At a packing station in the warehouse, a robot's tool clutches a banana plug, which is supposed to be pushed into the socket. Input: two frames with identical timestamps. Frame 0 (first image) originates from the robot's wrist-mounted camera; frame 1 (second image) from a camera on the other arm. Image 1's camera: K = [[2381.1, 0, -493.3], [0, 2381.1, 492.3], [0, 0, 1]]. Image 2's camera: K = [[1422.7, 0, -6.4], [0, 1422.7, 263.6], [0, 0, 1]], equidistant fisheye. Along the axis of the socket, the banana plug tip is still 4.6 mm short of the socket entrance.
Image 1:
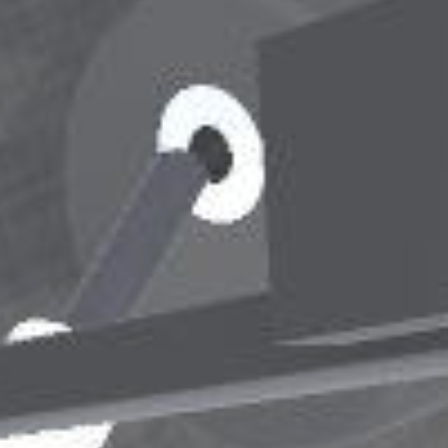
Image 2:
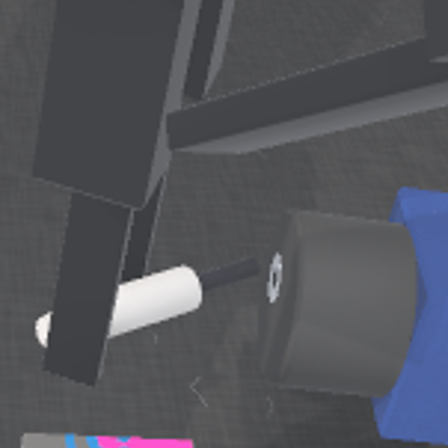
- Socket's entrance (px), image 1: (210, 154)
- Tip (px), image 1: (185, 162)
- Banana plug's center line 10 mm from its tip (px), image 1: (123, 271)
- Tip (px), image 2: (255, 265)
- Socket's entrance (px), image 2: (275, 278)
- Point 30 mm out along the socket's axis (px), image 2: (131, 260)
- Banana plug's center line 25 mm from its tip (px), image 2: (159, 296)
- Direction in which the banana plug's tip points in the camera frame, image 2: [0.85, -0.24, 0.47]
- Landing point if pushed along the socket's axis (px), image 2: (277, 268)
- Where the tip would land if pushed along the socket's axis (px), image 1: (233, 145)
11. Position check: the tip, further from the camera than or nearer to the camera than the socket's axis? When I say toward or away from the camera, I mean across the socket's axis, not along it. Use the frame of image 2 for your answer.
Nearer
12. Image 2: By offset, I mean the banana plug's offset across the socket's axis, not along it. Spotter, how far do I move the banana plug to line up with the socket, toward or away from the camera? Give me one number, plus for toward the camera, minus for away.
-1 mm
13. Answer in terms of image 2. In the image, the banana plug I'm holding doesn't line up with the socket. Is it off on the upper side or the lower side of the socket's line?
upper
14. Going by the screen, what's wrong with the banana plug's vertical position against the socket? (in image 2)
It's high
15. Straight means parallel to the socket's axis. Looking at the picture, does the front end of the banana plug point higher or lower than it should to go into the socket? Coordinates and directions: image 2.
higher
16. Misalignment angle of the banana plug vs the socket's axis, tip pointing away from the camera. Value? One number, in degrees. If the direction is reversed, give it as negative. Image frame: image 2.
+29
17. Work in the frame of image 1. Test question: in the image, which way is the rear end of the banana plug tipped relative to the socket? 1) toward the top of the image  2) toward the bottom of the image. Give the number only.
2
